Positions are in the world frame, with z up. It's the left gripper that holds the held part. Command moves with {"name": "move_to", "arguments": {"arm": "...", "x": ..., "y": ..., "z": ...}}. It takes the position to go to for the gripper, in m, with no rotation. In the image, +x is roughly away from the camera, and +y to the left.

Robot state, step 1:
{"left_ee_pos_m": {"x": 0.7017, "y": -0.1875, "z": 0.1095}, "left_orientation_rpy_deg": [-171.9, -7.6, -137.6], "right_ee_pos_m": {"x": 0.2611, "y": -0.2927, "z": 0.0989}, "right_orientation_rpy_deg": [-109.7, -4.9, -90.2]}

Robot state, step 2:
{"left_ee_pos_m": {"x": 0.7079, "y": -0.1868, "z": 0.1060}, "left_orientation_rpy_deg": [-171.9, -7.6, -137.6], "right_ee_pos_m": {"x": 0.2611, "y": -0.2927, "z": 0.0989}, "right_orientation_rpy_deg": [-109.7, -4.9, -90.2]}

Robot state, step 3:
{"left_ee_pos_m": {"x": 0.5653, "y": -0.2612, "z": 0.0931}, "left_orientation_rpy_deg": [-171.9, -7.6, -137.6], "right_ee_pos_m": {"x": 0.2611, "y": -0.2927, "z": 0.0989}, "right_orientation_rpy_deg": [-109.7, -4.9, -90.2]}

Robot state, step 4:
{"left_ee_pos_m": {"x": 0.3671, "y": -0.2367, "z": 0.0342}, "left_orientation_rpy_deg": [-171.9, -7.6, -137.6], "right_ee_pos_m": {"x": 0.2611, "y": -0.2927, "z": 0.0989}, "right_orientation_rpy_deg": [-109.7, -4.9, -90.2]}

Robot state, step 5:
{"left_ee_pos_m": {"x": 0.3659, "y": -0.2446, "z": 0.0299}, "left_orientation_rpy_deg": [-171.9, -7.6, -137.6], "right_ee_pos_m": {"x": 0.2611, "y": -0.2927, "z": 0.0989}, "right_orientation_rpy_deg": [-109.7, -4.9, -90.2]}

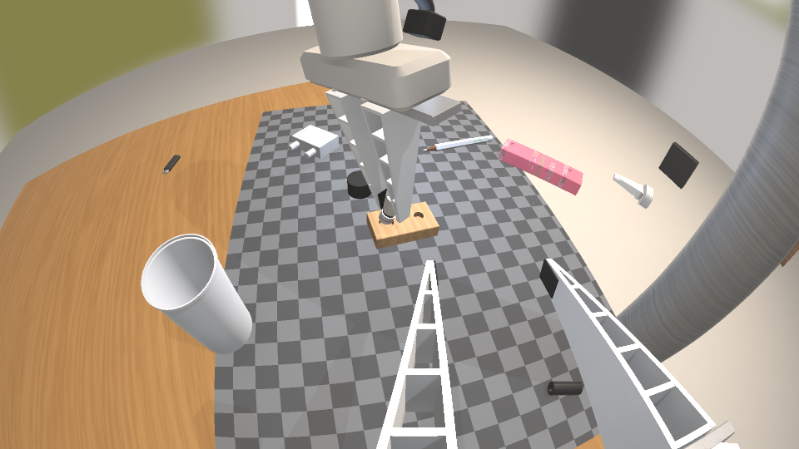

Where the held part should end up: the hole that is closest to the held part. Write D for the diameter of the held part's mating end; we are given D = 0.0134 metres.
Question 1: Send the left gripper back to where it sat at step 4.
{"name": "move_to", "arguments": {"arm": "left", "x": 0.3671, "y": -0.2367, "z": 0.0342}}
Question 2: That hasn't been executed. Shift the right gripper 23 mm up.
{"name": "move_to", "arguments": {"arm": "right", "x": 0.2611, "y": -0.2927, "z": 0.1219}}
